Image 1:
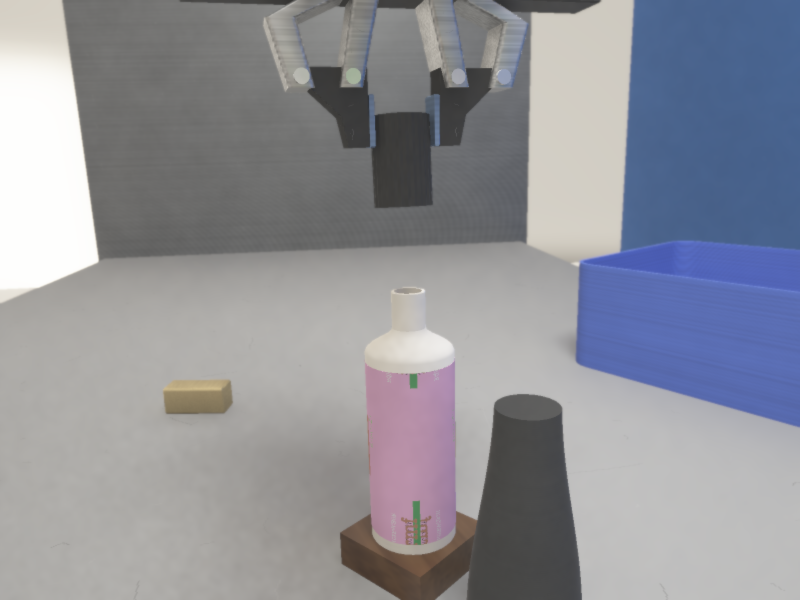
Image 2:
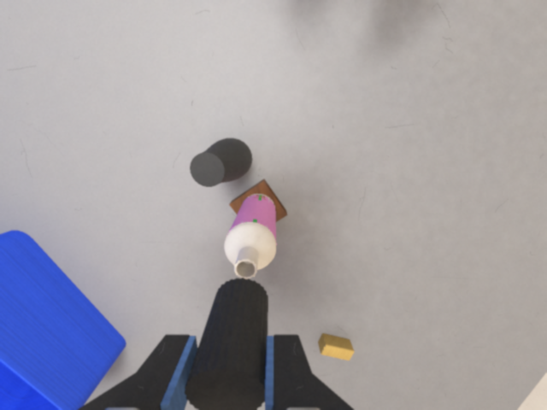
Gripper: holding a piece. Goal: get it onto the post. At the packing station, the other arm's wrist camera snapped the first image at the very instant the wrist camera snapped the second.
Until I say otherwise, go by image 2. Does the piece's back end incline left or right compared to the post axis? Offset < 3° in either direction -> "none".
none

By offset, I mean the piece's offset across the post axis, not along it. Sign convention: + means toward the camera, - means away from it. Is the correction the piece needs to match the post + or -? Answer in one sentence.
The correction is -.

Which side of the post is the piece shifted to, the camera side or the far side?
The camera side, 9.3 mm.

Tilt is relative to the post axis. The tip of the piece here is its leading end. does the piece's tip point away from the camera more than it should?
no

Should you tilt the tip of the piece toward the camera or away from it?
away
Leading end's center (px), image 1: [403, 206]
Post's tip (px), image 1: [407, 290]
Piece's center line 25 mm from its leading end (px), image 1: [399, 127]
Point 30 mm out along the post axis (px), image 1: [405, 204]
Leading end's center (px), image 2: [242, 298]
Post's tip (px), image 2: [245, 269]
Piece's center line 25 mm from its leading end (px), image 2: [228, 377]
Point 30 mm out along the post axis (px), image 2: [235, 317]
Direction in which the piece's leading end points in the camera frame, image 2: [-0.01, -0.36, 0.93]
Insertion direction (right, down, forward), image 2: [0.00, -0.31, 0.95]
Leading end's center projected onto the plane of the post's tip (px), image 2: [250, 254]
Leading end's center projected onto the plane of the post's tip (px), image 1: [405, 296]
